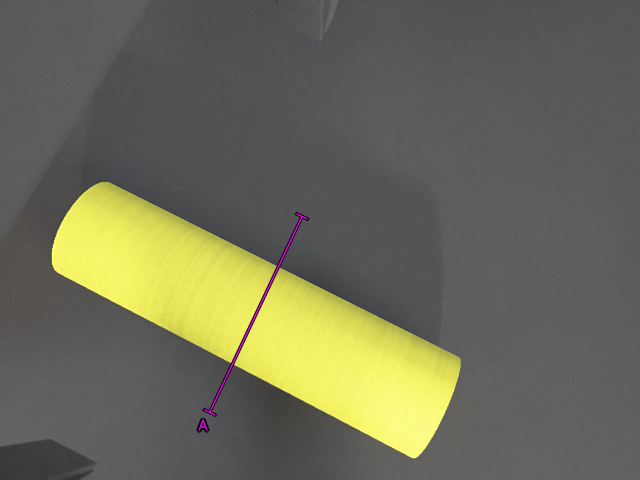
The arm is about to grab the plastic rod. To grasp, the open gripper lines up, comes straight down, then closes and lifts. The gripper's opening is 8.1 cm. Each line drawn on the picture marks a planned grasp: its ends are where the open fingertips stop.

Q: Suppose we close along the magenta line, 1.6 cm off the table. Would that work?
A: Yes
